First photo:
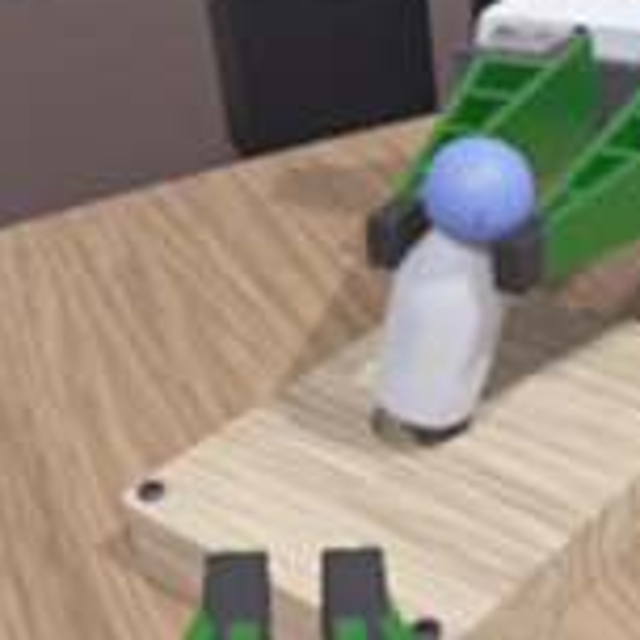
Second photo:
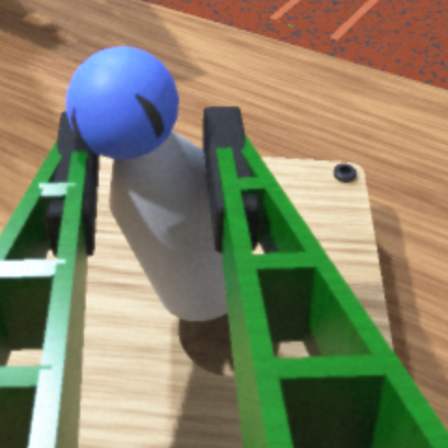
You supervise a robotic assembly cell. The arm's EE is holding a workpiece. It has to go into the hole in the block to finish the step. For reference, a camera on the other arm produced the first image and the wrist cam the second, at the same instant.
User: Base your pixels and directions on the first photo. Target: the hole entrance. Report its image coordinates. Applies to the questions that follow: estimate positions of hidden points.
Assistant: (421, 417)
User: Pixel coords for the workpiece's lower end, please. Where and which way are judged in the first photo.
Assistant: (424, 390)
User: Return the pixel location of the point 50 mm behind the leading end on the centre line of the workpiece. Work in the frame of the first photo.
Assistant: (477, 195)
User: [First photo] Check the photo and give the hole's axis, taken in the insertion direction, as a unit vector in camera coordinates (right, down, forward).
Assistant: [0.13, 0.80, 0.59]
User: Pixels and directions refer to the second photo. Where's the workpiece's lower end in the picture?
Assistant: (206, 277)
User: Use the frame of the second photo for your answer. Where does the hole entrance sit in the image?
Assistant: (229, 329)
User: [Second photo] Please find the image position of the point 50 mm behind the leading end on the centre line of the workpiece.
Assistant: (123, 105)
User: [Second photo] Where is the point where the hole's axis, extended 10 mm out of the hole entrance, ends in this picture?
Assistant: (231, 300)
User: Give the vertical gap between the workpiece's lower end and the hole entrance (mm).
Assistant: 11 mm
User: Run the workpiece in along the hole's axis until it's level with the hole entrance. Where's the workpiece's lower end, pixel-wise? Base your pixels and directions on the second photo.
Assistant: (205, 310)
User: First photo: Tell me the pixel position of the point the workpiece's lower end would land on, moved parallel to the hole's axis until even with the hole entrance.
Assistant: (428, 435)
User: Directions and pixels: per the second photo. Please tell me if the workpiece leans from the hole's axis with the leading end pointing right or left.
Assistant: Right
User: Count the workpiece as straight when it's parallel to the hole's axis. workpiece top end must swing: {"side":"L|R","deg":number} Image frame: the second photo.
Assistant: {"side":"R","deg":19}
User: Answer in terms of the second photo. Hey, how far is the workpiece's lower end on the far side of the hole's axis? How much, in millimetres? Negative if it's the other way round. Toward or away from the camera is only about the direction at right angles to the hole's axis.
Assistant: 5
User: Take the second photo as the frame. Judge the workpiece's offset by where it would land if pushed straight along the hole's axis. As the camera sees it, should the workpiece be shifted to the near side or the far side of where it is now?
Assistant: the near side
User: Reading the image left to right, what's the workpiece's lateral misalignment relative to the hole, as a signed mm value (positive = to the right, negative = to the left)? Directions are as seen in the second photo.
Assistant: -6 mm
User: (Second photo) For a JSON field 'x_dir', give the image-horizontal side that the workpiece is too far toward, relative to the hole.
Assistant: left
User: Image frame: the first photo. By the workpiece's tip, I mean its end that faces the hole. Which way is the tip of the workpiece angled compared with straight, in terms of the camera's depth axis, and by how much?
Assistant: Away from the camera, 11°
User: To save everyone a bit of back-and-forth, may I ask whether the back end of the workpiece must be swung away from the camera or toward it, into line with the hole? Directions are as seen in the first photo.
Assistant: Away
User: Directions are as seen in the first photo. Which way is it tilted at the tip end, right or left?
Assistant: left
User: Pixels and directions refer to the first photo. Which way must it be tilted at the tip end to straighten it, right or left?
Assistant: right
